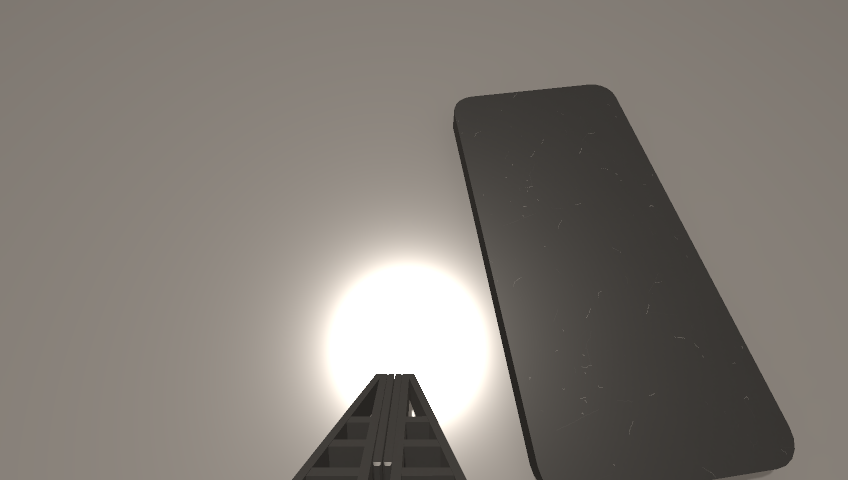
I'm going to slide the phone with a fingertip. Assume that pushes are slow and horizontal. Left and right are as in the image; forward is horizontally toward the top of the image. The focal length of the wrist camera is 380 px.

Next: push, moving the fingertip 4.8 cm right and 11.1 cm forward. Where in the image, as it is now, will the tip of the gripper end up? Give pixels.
(511, 117)

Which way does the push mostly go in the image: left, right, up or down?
up

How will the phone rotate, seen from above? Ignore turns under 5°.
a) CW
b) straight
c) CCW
a

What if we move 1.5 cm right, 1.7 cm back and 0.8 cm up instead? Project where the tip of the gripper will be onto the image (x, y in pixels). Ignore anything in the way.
(448, 448)

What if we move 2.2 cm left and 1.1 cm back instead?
(317, 423)
